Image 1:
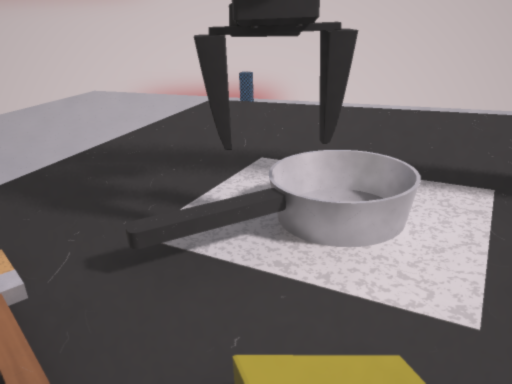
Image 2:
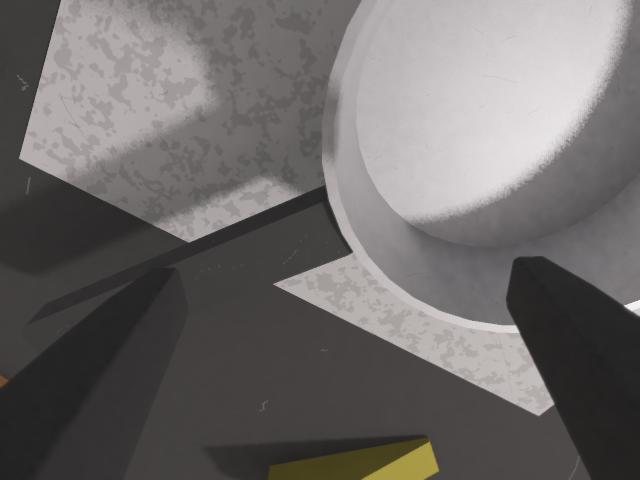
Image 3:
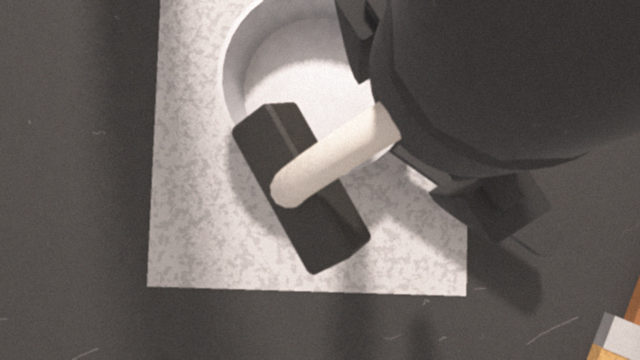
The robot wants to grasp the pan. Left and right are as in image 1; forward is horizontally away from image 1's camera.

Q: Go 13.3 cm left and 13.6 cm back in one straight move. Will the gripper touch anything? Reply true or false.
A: false
